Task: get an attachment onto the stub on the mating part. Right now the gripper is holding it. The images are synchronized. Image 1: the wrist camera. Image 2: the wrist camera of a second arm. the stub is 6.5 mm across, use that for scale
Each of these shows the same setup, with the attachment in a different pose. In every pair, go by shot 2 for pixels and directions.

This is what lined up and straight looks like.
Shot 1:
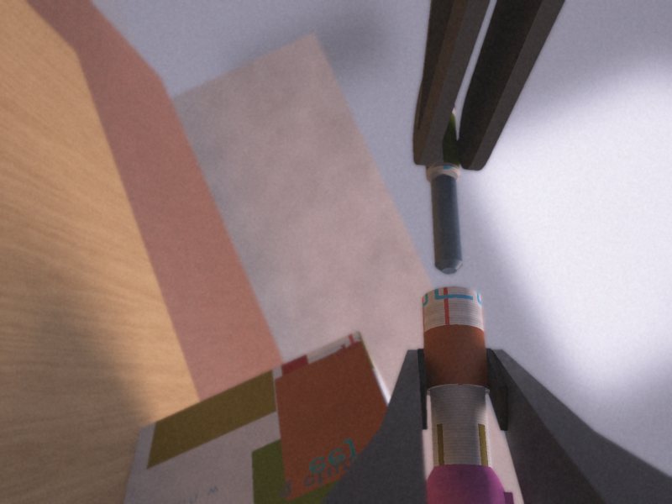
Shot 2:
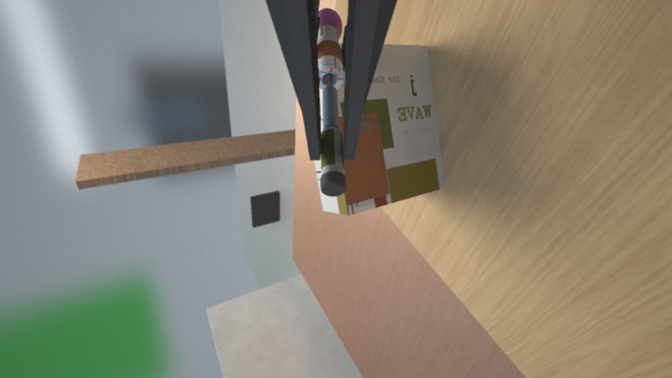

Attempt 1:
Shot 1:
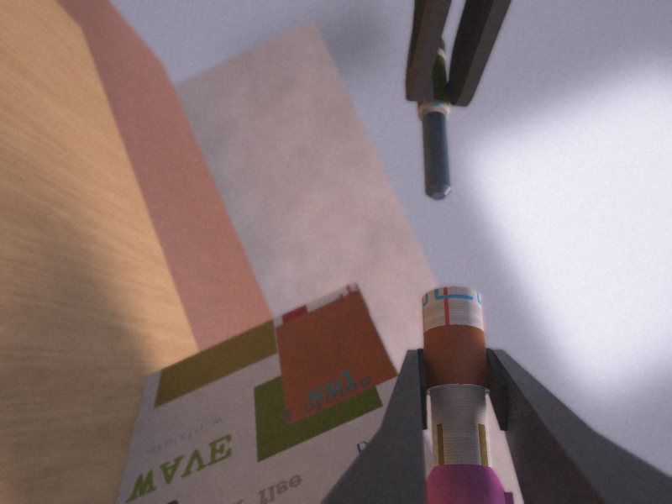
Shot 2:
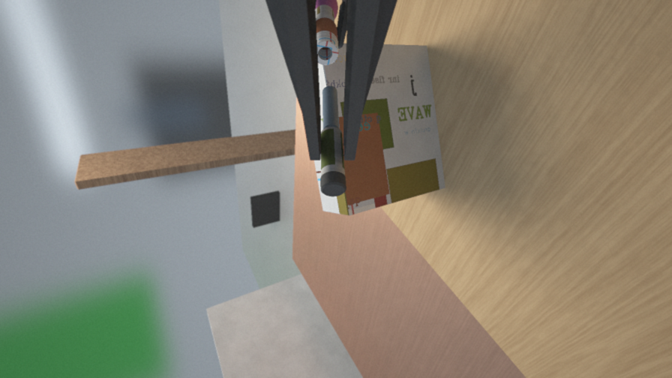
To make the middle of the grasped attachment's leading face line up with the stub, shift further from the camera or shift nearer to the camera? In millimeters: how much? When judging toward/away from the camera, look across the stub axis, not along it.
0.1 mm nearer
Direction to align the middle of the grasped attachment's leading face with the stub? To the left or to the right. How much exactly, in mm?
1.5 mm right
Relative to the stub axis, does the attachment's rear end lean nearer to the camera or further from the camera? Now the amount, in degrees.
0°
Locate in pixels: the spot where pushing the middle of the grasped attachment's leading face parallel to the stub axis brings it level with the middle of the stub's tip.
(326, 90)

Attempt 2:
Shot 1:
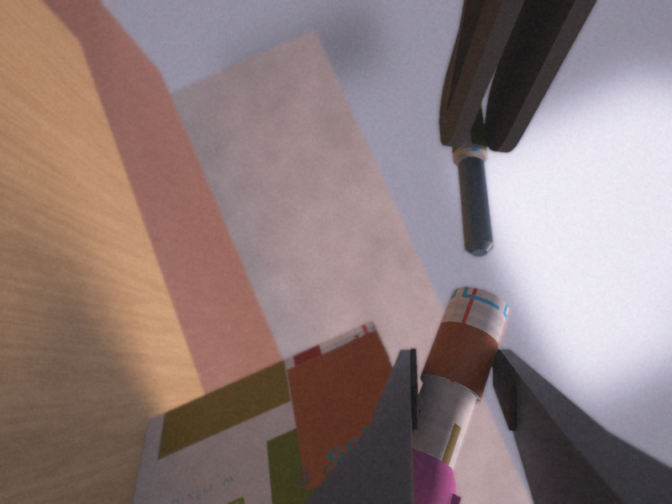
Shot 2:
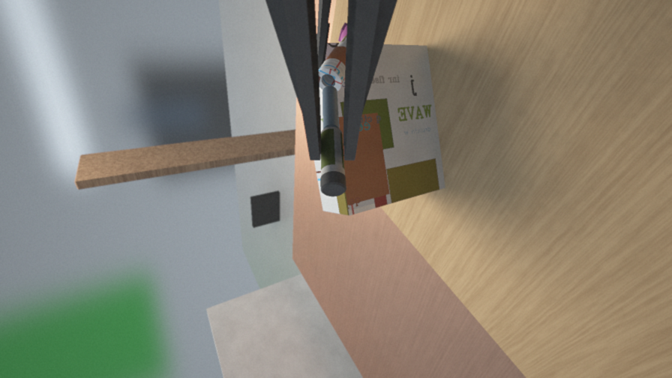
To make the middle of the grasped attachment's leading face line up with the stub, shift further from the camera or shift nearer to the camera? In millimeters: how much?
3.4 mm nearer
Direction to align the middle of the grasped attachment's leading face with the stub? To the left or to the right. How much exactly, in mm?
0.5 mm right
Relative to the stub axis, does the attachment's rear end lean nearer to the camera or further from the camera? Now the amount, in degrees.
5° further
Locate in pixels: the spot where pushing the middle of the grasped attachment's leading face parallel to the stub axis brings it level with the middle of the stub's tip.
(328, 95)

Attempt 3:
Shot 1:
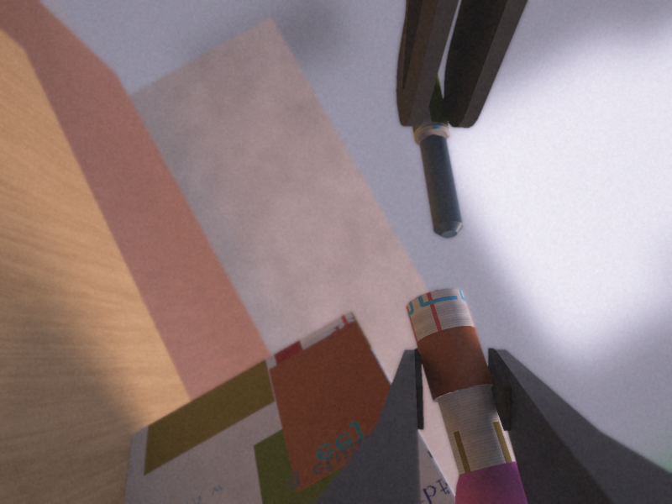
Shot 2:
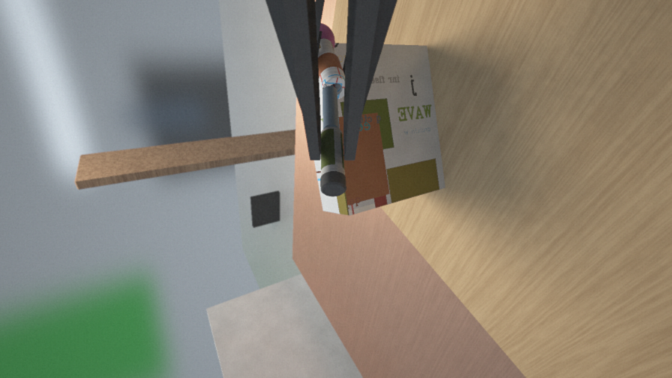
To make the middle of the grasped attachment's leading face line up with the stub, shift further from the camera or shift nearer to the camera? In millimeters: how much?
9.1 mm nearer
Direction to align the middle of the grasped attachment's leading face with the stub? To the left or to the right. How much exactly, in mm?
2.6 mm left
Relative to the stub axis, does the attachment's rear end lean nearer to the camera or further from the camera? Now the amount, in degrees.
1° further
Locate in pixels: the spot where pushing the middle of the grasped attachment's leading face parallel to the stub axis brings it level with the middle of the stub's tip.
(336, 105)
